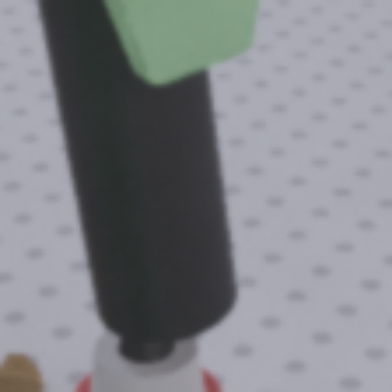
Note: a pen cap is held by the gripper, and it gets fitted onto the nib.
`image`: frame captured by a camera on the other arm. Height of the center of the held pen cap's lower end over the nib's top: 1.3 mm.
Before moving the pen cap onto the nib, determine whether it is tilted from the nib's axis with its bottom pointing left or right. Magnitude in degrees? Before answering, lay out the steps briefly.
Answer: Bottom at [167, 301]
30 mm back along its center line: [134, 96]
If it were straight, that would be at [161, 86]
The difference has a component of 27.7 px left
At about 8.46 px/mm, that's 27.7 / 8.46 = 3.3 mm
Its upper end leans asin(3.3 / 30) = 6° that way, so its bottom points right
Answer: 6 deg right
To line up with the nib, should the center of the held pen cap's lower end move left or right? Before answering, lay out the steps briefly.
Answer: Bottom at [167, 301], nib at [144, 315]
Gap along the axis ≈ 1.3 mm
Pushed straight on, it lands at [167, 309]
Its miss has a component of 23.0 px right
Scale that way ≈ 7.82 px/mm
Offset = 23.0 / 7.82 = 2.9 mm
Answer: left
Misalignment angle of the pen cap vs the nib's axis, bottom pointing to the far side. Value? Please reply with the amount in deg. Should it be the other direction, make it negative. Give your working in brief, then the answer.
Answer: If it were straight, the pen cap would be seen about 58° from end-on
It's seen about 54° from end-on
Its upper end leans 58 - 54 = 4° to the near side, so its bottom points to the far side
Answer: 4
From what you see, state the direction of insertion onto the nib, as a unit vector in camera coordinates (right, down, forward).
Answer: [0.00, 0.89, 0.46]
